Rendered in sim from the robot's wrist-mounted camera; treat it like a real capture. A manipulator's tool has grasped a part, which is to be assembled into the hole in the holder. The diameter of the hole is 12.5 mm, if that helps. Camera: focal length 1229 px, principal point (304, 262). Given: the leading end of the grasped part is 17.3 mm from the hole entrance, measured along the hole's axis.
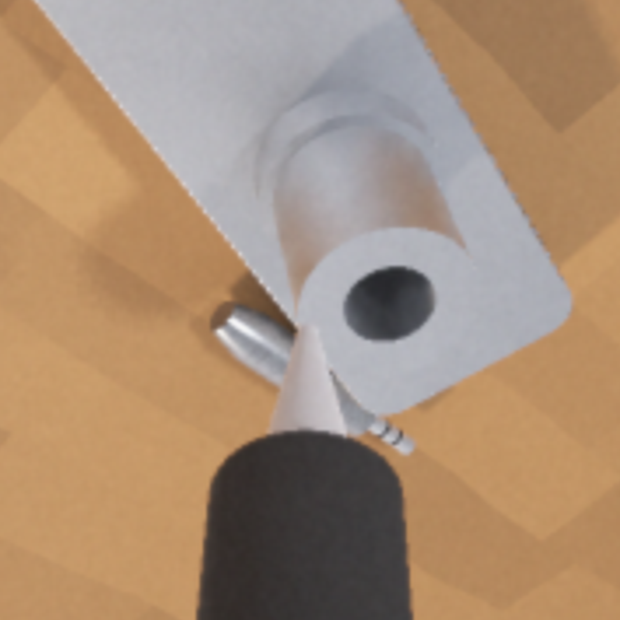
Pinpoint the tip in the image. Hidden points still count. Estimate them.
(308, 330)
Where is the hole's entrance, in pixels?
(389, 304)
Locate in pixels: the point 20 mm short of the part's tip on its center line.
(306, 454)
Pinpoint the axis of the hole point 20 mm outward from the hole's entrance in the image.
(424, 406)
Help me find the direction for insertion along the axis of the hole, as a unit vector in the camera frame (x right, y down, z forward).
[-0.15, -0.57, 0.81]
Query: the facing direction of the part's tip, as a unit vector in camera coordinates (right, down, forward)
[0.01, -0.58, 0.82]
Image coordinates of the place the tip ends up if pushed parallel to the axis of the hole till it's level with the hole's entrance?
(287, 245)
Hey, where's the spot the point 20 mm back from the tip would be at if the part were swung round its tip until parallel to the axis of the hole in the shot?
(337, 453)
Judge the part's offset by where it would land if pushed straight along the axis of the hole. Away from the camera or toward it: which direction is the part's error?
Toward the camera.
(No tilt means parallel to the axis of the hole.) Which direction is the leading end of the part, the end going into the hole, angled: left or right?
right
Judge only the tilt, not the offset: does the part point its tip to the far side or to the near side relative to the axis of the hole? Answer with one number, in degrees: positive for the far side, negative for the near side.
2
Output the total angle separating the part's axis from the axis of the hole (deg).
9
